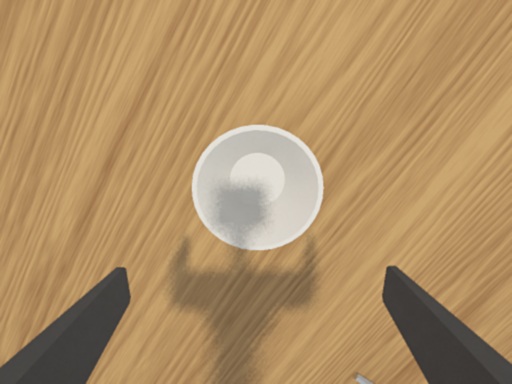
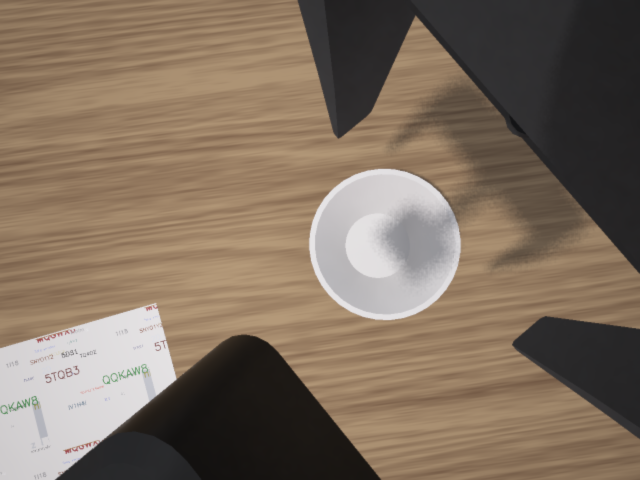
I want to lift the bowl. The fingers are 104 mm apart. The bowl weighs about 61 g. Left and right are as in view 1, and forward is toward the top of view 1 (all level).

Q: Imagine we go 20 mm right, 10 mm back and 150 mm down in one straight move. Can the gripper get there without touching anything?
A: No.
